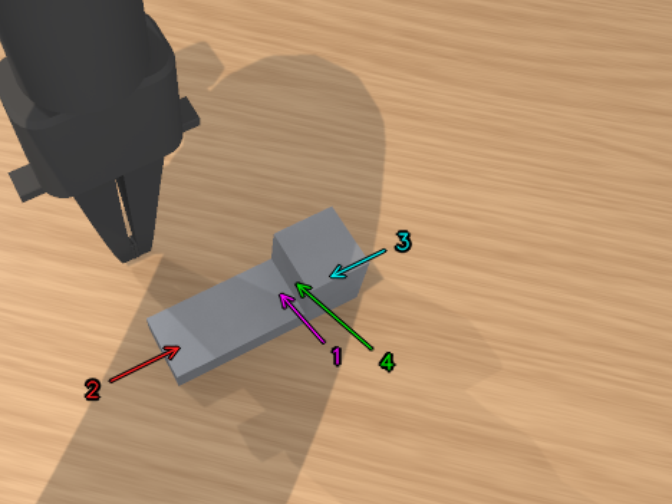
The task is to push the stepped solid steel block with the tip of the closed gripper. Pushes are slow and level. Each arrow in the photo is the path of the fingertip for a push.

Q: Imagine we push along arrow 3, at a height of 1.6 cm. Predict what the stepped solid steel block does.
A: It slides along with almost no turn.
